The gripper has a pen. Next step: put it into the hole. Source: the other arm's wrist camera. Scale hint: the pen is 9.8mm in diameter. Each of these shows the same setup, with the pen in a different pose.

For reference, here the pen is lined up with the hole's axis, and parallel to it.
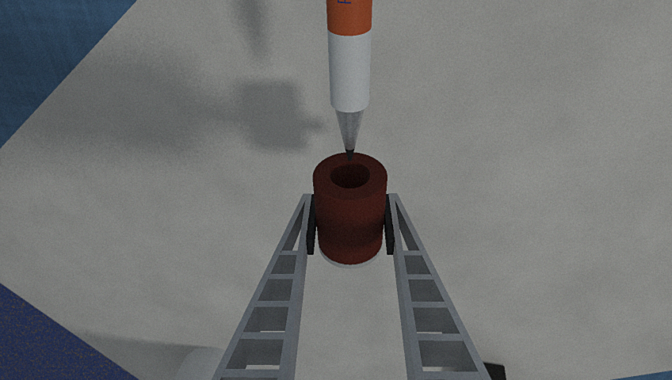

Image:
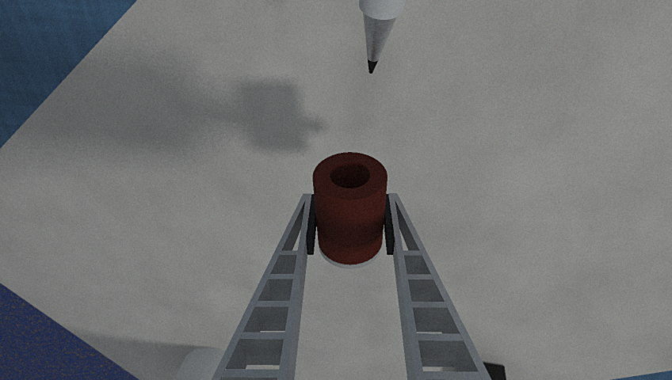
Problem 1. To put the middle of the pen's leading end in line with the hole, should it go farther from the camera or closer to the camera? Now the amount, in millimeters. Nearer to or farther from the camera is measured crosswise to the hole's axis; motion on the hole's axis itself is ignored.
7.3 mm closer

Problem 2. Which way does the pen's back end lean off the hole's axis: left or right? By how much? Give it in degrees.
5 degrees right

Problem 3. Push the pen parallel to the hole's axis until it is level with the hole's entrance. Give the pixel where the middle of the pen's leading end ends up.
[367, 158]

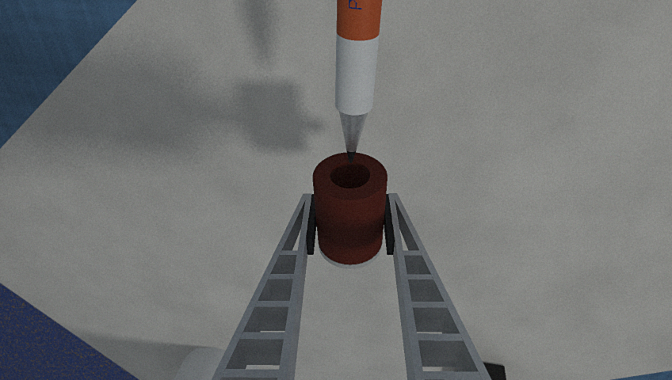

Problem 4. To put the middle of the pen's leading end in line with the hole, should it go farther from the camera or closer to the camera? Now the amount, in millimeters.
1.5 mm closer

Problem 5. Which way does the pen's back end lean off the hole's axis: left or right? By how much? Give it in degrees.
3 degrees right

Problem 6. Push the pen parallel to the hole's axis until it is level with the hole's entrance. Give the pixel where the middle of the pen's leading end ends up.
[350, 171]

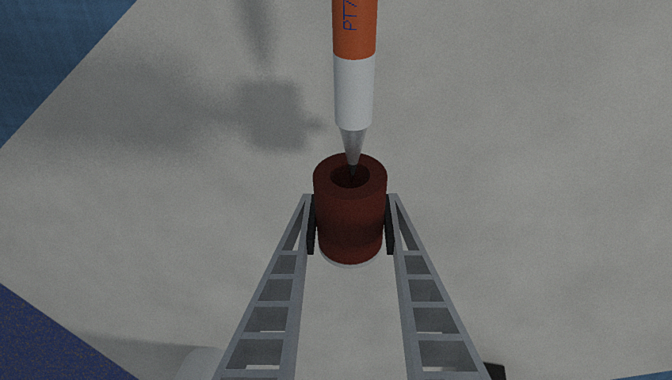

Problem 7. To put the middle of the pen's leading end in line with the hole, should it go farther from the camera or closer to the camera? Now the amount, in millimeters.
0.1 mm farther

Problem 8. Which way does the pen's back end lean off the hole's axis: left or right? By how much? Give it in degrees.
0 degrees

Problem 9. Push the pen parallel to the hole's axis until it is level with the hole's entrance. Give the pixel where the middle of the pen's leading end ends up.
[352, 174]
